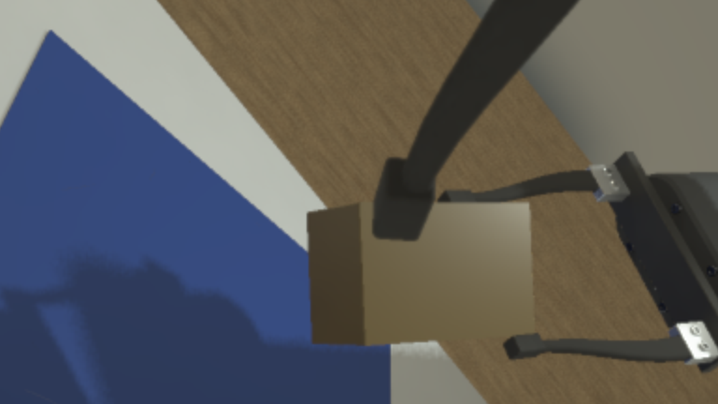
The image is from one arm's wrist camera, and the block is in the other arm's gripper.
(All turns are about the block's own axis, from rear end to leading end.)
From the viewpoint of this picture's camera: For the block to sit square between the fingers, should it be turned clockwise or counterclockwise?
counterclockwise
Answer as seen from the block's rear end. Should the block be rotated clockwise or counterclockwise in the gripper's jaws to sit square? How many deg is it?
30° clockwise
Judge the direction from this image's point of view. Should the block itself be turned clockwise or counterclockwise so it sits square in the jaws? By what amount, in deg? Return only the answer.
30° counterclockwise
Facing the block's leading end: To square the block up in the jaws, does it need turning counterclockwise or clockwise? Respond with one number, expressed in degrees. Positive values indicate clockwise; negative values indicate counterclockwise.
-30
